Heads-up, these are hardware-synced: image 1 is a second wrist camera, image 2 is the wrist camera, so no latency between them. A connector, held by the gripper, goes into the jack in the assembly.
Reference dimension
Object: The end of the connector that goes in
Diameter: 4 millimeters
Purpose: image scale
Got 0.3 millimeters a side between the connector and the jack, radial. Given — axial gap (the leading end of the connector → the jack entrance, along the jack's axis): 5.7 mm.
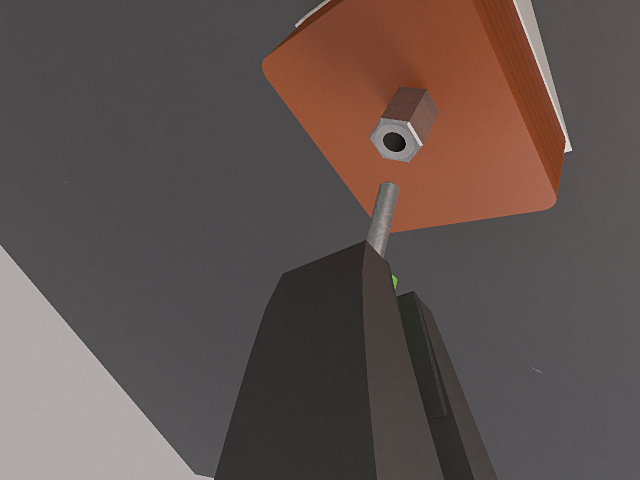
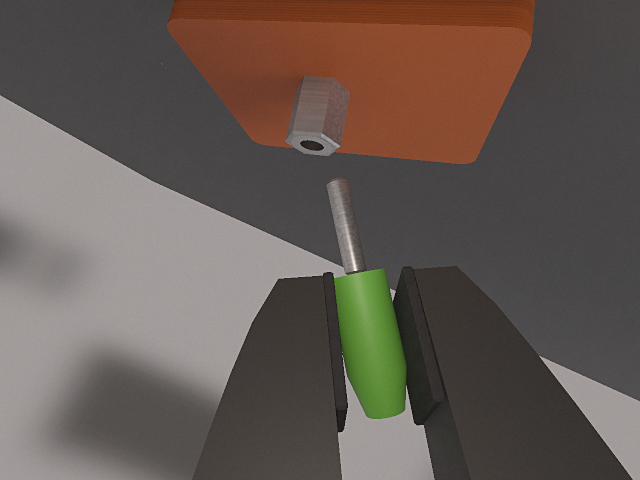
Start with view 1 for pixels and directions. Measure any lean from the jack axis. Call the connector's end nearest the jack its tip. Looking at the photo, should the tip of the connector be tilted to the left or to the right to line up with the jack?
To the right.
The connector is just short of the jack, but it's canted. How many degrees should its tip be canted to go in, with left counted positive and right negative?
-13°
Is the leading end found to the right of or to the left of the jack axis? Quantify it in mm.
right, 3.2 mm
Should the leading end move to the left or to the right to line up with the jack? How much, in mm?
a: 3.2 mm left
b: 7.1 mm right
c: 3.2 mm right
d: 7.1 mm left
a
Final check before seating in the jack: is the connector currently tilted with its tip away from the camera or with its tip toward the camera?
It is tilted with its tip 18° toward the camera.
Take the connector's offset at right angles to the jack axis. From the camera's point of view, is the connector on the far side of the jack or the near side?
The far side
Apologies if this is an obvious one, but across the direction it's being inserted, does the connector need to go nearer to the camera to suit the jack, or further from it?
nearer
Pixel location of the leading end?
(390, 184)
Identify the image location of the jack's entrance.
(394, 142)
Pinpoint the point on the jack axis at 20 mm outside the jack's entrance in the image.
(354, 214)
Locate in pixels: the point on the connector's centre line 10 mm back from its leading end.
(378, 232)
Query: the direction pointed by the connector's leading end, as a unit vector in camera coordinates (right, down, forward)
[0.27, -0.93, 0.27]
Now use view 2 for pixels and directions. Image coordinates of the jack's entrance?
(312, 145)
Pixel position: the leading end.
(336, 180)
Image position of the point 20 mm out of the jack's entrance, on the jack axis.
(291, 248)
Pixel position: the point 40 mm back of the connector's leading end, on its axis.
(382, 399)
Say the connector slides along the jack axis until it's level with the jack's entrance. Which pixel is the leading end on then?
(341, 152)
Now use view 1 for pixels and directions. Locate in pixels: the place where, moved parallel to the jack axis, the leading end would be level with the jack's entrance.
(399, 166)
